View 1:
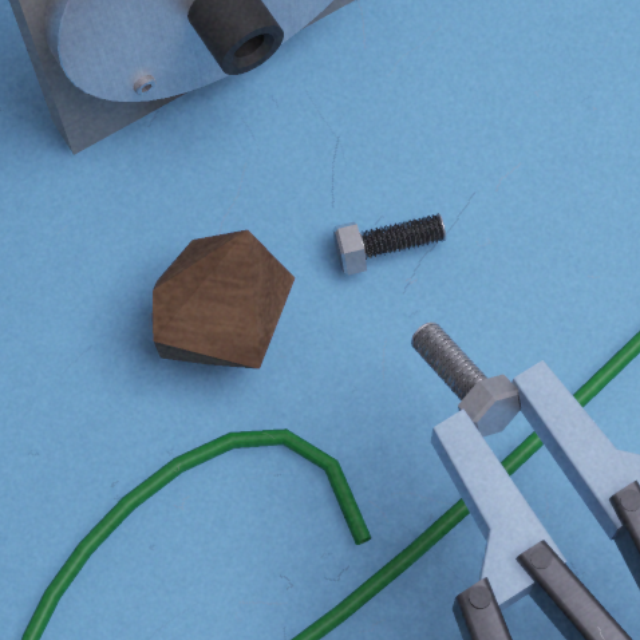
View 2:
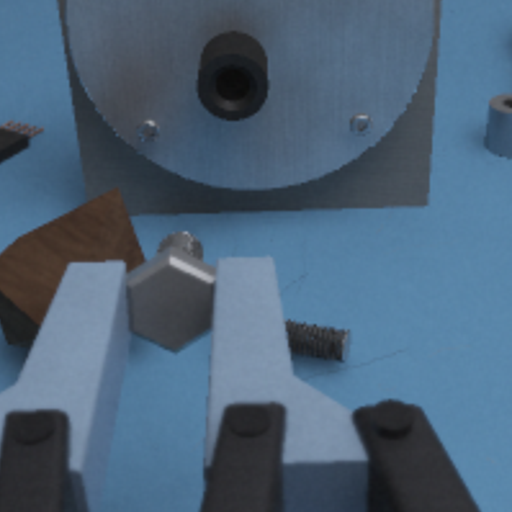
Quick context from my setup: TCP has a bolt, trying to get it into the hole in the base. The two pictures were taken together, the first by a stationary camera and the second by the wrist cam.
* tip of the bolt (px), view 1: (424, 334)
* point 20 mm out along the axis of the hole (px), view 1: (295, 111)
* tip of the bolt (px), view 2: (180, 253)
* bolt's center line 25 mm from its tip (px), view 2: (173, 300)
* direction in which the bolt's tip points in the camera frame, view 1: [-0.55, -0.60, 0.59]
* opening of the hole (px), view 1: (252, 50)

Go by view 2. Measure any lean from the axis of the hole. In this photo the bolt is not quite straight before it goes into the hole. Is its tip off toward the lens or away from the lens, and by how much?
Away from the lens, 18°

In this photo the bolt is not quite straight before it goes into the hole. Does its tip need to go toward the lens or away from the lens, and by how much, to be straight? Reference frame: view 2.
Toward the lens, 18°
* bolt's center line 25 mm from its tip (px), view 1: (490, 406)
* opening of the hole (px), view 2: (232, 88)
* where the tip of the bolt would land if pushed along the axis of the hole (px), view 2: (204, 64)

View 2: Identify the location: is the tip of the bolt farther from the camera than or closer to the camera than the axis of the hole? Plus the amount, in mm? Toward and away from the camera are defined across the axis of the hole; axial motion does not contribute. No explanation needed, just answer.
closer, 5.5 mm
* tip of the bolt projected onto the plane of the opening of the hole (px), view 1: (228, 50)

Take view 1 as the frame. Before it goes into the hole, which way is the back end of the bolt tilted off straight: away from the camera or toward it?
The back end is tilted 16° toward the camera.
